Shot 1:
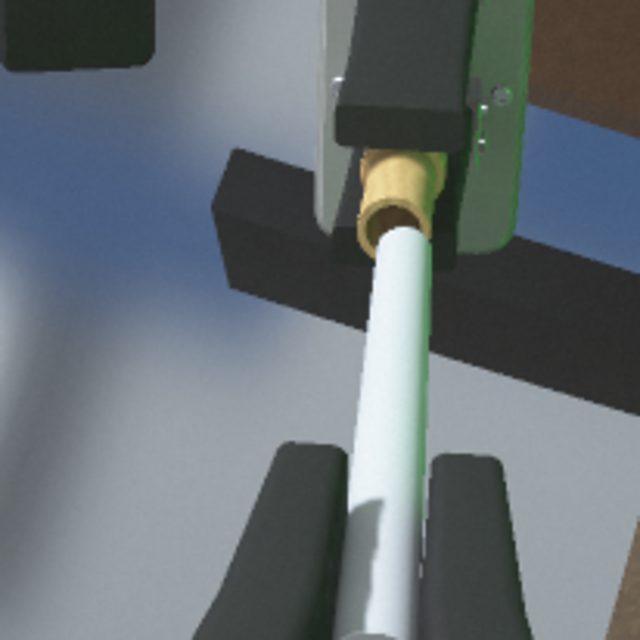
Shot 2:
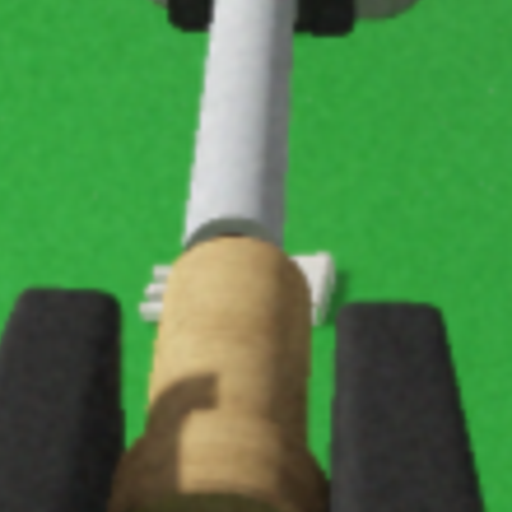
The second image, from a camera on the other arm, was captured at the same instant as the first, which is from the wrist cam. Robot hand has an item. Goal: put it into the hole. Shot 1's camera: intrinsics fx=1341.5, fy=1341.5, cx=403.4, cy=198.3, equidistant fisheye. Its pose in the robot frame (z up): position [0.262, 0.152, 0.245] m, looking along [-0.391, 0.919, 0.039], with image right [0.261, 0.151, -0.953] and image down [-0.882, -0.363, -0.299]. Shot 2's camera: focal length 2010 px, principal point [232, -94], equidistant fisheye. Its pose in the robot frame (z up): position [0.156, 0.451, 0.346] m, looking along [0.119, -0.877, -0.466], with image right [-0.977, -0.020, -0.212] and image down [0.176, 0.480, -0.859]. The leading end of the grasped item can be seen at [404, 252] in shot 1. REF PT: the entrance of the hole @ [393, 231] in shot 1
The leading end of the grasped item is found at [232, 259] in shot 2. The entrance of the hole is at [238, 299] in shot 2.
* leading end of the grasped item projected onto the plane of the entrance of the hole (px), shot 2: [226, 322]
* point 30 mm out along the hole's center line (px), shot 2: [255, 105]
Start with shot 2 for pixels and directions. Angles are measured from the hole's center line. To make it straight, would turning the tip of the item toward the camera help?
No
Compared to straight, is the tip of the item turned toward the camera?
Yes
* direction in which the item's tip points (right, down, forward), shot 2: [-0.05, 0.37, -0.93]
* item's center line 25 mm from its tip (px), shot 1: [398, 337]
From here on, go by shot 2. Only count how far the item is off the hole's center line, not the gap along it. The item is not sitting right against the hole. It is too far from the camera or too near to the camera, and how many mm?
Too far from the camera, by 2.2 mm.
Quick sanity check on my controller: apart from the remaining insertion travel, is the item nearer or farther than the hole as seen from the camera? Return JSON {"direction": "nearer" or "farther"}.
{"direction": "farther"}
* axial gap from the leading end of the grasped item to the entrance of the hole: 8.7 mm
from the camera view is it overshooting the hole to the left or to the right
to the left
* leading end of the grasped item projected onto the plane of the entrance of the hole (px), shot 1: [408, 227]
